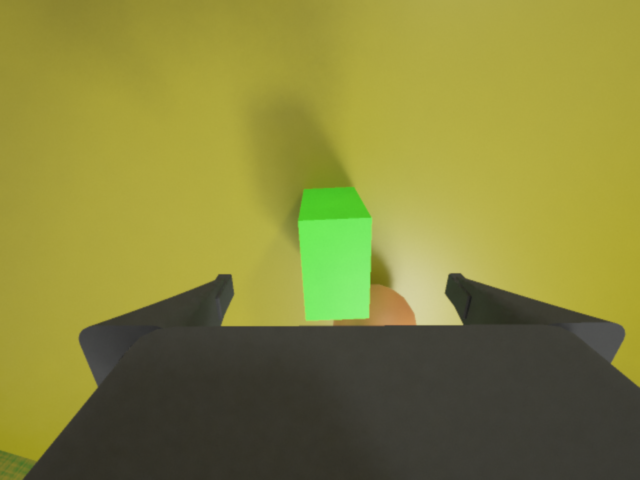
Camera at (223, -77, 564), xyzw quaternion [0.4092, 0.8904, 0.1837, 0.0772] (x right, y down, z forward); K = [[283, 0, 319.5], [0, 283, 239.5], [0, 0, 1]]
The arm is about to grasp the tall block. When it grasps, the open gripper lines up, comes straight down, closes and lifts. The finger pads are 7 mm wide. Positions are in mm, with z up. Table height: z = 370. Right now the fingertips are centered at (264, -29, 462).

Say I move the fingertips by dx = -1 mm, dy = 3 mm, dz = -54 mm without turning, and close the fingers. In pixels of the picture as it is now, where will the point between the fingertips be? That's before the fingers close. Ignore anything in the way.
(337, 237)

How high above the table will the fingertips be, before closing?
39 mm

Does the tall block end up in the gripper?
Yes
